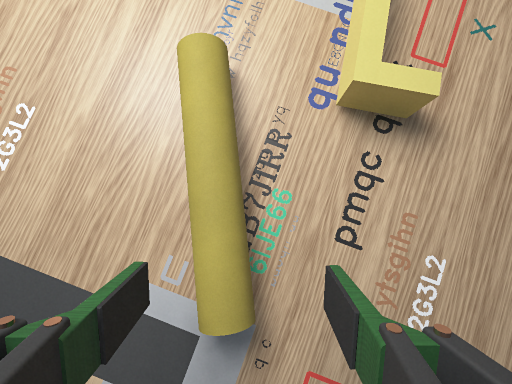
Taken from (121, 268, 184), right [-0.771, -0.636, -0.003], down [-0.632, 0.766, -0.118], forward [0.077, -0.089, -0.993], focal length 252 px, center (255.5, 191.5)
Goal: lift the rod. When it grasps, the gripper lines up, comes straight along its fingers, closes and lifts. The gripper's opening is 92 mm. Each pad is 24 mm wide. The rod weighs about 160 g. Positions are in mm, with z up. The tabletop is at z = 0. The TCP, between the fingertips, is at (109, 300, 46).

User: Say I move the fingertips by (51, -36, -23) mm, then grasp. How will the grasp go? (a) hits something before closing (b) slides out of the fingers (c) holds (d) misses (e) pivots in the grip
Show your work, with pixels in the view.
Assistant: Open fingertips: (143, 178) and (286, 180)
Their height above the table: 24 mm
Way in: clear.
The fingers overlap it by 15 mm from their tips.
Width at the pads: 35 mm
Once gripped, the pads press on it about 20° from head-on.
Weight: about 160 g
Center of mass: (214, 178)
The pads can hold that.
Answer: c
